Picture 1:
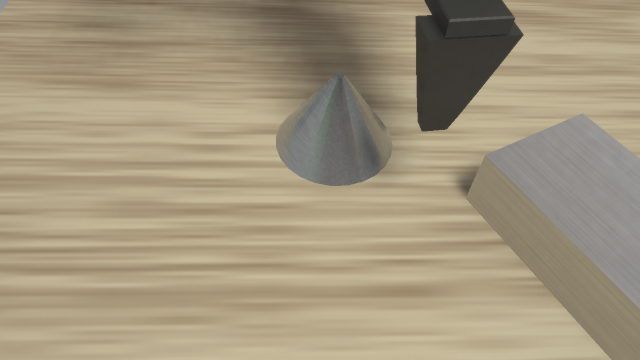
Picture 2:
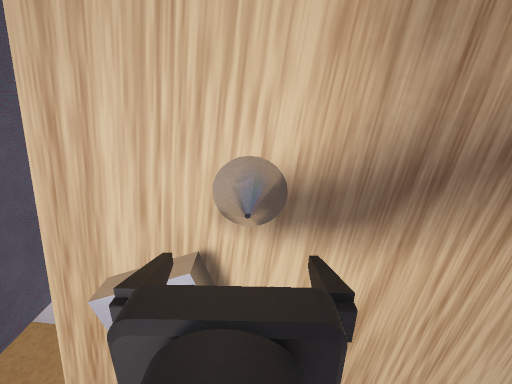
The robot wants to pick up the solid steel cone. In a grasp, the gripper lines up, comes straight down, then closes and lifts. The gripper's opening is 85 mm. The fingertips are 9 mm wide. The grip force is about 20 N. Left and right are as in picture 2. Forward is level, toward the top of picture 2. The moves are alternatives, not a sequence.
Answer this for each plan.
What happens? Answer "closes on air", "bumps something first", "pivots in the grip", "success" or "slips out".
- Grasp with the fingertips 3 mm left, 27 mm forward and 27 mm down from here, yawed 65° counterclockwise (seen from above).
slips out
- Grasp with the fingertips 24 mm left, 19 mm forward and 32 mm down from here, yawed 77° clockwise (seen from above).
closes on air
